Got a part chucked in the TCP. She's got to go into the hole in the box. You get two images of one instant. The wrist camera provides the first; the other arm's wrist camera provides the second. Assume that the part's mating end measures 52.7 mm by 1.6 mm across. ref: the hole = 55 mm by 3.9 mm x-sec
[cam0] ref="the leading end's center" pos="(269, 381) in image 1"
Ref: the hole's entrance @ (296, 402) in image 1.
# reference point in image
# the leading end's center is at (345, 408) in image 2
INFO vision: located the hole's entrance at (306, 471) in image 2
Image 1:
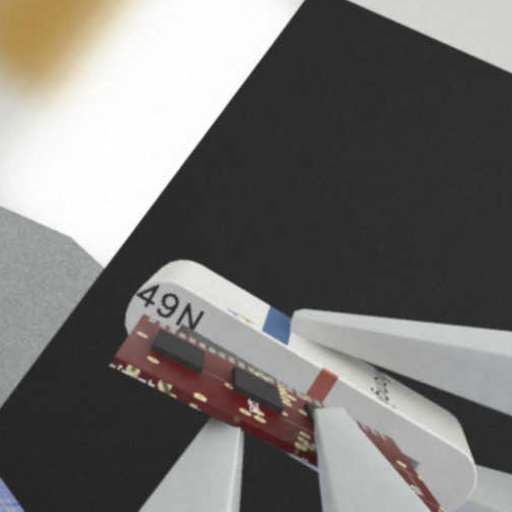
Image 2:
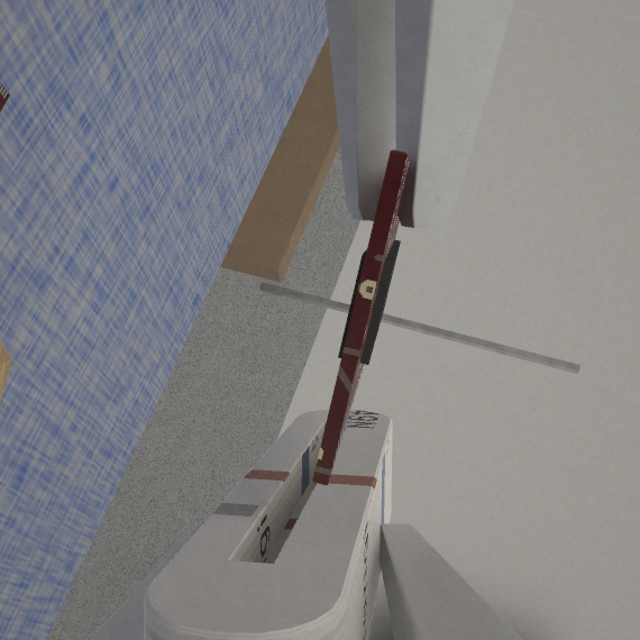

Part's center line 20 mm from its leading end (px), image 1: (278, 415)
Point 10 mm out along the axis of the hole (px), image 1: (292, 427)
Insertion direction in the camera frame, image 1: [0.05, -0.18, 0.98]
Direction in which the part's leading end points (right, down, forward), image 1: [-0.13, -0.03, 0.99]
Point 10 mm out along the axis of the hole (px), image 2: (307, 392)
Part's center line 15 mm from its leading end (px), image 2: (370, 301)
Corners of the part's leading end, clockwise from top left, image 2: (355, 363), (364, 365), (328, 484), (312, 480)
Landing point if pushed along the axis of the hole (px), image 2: (344, 456)
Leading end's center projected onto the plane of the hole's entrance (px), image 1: (272, 367)
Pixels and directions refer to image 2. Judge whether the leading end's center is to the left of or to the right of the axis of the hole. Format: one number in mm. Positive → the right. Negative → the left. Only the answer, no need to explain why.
5.0
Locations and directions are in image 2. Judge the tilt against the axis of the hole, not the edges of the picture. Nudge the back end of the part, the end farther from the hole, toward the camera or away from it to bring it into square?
Away from it
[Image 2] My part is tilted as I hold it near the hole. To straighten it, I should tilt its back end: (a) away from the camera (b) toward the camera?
a
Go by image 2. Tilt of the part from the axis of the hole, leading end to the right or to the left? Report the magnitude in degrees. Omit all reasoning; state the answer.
12.1° left
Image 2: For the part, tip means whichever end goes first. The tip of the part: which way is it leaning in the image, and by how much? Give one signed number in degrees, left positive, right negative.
12.1°
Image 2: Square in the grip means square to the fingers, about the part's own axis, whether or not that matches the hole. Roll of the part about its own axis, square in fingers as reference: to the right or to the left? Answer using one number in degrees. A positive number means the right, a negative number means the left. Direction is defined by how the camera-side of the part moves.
-29.8
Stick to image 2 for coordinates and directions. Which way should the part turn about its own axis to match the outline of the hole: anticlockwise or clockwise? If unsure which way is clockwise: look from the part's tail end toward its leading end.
Clockwise
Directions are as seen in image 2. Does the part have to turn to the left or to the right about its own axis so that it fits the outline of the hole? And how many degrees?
2.2° left
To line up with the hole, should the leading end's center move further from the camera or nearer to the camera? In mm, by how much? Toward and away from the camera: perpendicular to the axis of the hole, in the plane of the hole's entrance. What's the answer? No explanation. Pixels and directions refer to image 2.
7.1 mm nearer
